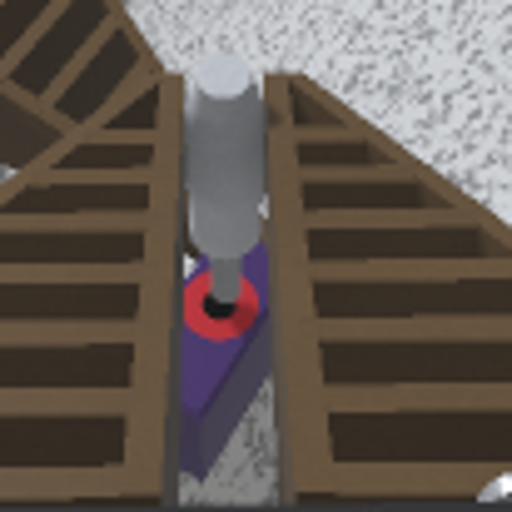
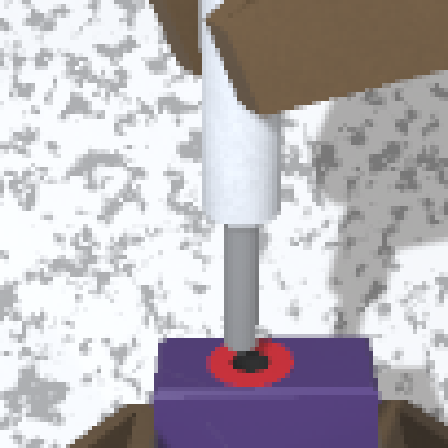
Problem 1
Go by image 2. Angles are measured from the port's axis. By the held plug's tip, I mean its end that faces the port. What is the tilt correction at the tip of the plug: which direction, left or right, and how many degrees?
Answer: Right, 2°
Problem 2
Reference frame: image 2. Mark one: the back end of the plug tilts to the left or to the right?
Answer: right
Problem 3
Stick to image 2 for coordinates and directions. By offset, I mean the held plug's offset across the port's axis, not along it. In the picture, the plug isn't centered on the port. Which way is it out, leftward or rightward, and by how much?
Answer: Leftward, 1.1 mm
